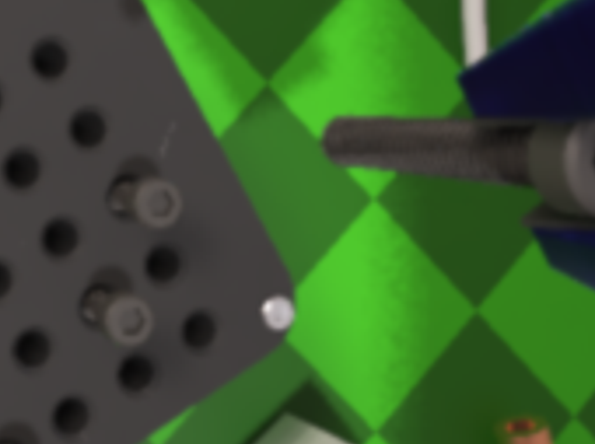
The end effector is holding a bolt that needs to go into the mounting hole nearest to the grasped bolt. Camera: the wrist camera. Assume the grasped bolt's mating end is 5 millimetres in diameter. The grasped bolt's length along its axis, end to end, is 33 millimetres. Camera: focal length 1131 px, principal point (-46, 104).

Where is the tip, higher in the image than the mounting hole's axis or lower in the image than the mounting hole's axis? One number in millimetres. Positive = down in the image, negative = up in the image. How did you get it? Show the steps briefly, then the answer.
Tip at (342, 140), mounting hole at (91, 129)
Gap along the axis ≈ 74.8 mm
Pushed straight in, it lands at (79, 129)
Its miss has a component of 0.5 px down in the image
Scale that way ≈ 6.3 px/mm
Offset = 0.5 / 6.3 = 0.1 mm
Answer: 0.1
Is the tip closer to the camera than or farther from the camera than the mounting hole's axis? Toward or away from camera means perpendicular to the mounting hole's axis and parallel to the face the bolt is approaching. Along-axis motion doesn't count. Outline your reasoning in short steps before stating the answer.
Tip at (342, 140), mounting hole at (91, 129)
Gap along the axis ≈ 74.8 mm
Pushed straight in, it lands at (79, 129)
Its miss has a component of 12.0 px closer to the camera
Scale that way ≈ 5.98 px/mm
Offset = 12.0 / 5.98 = 2.0 mm
Answer: closer
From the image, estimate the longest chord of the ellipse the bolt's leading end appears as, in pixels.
51 px
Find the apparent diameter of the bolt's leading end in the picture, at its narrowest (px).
46 px
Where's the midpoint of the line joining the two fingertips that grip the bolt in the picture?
(523, 153)
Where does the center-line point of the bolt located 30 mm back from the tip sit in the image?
(587, 158)
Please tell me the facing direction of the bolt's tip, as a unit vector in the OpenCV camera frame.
[-0.22, -0.01, 0.97]
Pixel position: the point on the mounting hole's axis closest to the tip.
(361, 140)
